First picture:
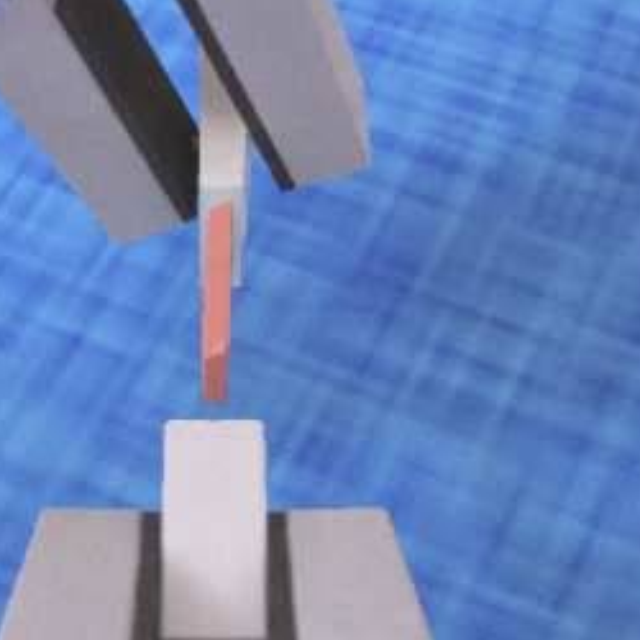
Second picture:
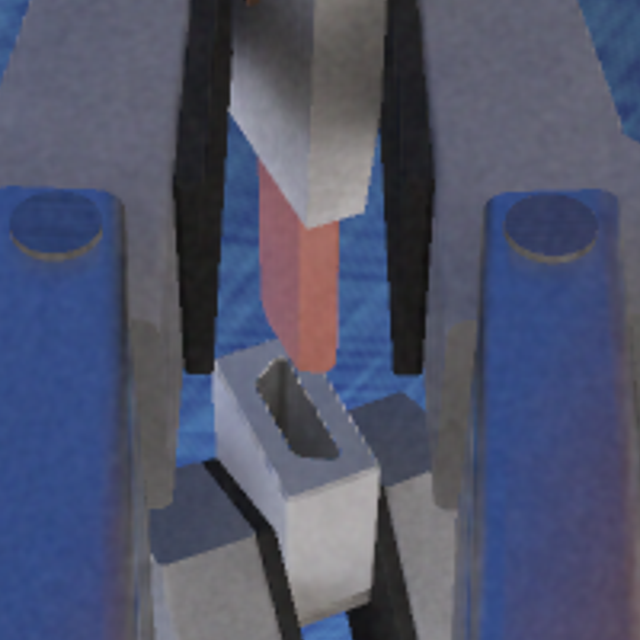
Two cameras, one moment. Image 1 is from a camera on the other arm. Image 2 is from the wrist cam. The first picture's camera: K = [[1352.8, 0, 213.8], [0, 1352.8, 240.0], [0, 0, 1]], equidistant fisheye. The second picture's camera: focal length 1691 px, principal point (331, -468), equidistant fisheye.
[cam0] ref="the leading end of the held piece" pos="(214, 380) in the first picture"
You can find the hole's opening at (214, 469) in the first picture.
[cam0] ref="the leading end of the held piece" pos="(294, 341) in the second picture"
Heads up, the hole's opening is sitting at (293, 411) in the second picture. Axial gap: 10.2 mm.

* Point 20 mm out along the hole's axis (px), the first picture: (214, 302)
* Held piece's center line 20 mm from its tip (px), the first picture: (220, 239)
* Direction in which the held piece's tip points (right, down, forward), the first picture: [-0.03, 0.68, -0.73]
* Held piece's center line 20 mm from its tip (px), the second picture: (293, 161)
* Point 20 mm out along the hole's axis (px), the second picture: (294, 265)
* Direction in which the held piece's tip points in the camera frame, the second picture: [-0.01, 0.94, 0.34]
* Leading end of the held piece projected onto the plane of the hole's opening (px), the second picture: (293, 411)
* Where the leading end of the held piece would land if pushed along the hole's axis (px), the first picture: (214, 469)
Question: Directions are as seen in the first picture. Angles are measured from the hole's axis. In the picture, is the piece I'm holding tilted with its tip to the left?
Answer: Yes
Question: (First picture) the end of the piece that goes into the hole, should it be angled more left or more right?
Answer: right
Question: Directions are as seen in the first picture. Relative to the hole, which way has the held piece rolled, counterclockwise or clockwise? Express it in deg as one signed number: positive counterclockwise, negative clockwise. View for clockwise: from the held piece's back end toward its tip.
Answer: 0
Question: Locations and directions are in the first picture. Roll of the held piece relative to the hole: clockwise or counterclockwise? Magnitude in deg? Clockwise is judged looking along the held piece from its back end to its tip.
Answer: 0 deg
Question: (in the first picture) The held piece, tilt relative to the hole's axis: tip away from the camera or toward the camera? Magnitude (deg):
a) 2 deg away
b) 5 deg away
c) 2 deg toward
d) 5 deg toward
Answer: d
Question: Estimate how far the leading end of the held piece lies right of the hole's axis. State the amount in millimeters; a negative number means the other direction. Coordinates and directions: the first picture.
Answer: 0.0
